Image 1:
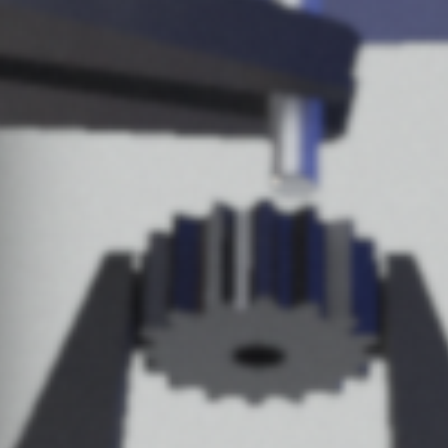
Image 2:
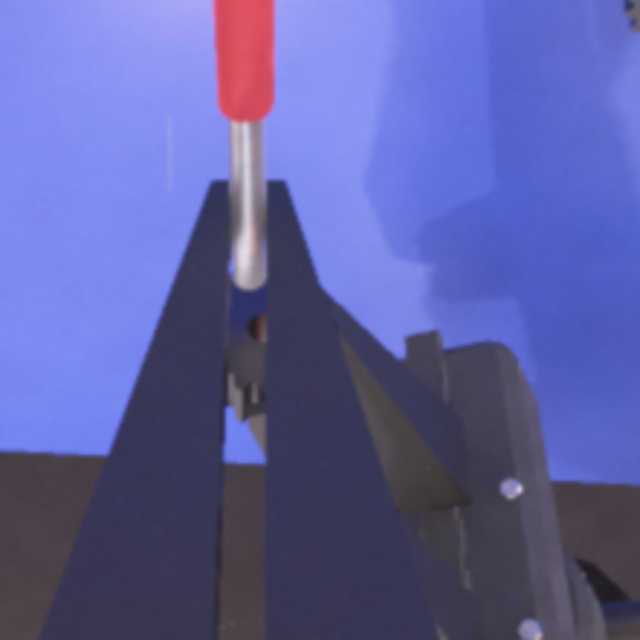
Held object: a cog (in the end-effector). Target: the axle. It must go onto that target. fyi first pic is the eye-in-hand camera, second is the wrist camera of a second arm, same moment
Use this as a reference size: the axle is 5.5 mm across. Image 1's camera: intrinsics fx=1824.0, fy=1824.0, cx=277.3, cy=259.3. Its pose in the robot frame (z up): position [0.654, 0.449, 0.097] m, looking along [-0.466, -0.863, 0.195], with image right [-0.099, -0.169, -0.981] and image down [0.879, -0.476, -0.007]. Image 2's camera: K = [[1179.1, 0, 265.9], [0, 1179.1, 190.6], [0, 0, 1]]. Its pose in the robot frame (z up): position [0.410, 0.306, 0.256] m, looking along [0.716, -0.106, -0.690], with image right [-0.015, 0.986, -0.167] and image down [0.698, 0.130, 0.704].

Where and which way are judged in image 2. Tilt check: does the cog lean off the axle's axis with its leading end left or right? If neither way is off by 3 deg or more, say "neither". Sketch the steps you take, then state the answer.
Leading end at (263, 327)
10 mm back along its center line: (263, 358)
If it were straight, that would be at (263, 358)
The difference has a component of 0.0 px left
At about 5.76 px/mm, that's 0.0 / 5.76 = 0.0 mm
Its tail end leans asin(0.0 / 10) = 0° that way
So: neither
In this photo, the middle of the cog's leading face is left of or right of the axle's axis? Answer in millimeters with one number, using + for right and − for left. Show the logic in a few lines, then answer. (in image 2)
Leading end at (263, 327), axle at (249, 276)
Gap along the axis ≈ 9.7 mm
Pushed straight on, it lands at (263, 294)
Its miss has a component of 14.1 px right
Scale that way ≈ 6.19 px/mm
Offset = 14.1 / 6.19 = 2.3 mm
So: 2.3
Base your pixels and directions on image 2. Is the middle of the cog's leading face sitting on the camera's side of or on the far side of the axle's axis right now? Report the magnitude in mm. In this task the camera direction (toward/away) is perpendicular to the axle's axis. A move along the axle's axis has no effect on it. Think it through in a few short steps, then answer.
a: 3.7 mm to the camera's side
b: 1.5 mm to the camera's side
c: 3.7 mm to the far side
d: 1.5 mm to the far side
Image 2: leading end at (263, 327), axle at (249, 276)
Image 1: leading end at (260, 258), axle at (295, 189)
Let g be the gap along the axis, d the offset away from image 2's camera, and s the offset to the right in image 2
s ≈ 2.3 mm
In image 2 it looks 8.6 mm out along the axis: 0.57 g - 0.82 d + 0.01 s = 8.6
In image 1 it looks 7.1 mm out along the axis: 0.86 g + 0.01 d - 0.51 s = 7.1
Solving: g = 9.7 mm, d = -3.7 mm
So: a
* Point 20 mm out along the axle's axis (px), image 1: (294, 358)
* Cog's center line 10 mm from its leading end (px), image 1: (258, 345)
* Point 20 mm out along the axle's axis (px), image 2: (250, 342)
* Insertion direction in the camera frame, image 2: [0.00, -0.63, -0.78]
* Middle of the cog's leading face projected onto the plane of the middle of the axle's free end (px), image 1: (261, 177)
